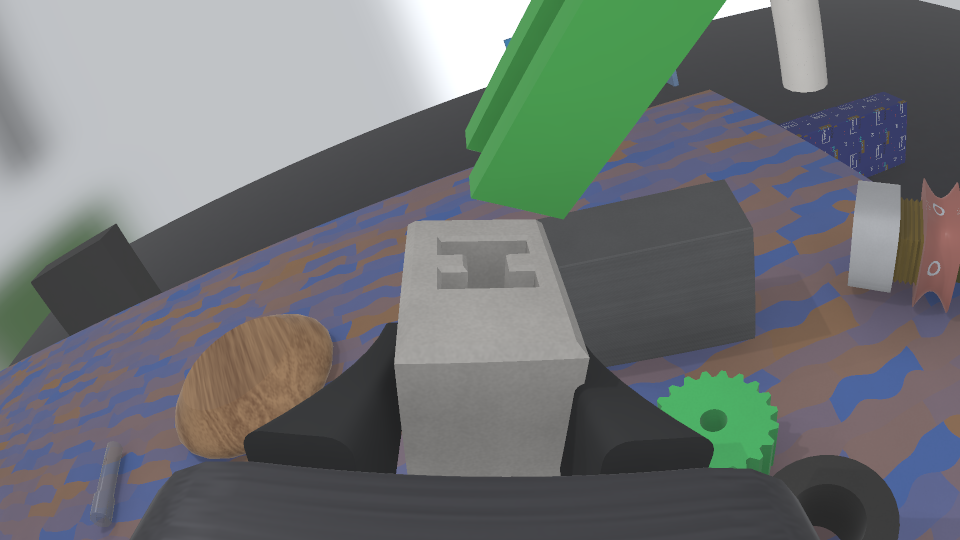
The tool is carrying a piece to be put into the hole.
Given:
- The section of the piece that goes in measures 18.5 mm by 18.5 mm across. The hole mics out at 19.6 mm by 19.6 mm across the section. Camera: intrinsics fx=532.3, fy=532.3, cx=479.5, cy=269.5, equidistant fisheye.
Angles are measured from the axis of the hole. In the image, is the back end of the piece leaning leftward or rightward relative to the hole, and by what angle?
Rightward, 22°
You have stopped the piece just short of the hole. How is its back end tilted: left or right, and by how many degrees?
Right, 22°
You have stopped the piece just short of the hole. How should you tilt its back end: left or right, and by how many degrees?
Left, 22°
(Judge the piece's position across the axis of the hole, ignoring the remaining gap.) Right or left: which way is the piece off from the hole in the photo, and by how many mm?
Right, 4.2 mm
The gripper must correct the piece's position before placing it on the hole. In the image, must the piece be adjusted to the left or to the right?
To the left
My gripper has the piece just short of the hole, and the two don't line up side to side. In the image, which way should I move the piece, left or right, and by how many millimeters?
Left, 4.2 mm
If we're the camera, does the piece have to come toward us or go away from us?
away from us
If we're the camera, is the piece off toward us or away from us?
toward us
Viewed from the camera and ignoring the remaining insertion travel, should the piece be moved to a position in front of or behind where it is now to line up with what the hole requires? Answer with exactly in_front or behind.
behind
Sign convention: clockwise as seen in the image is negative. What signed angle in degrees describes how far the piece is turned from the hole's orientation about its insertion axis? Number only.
5
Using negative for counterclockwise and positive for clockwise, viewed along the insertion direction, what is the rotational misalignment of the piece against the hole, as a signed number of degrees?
-5°
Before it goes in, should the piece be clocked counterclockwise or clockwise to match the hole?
clockwise
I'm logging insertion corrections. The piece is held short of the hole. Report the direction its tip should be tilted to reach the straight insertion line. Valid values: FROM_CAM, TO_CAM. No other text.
TO_CAM
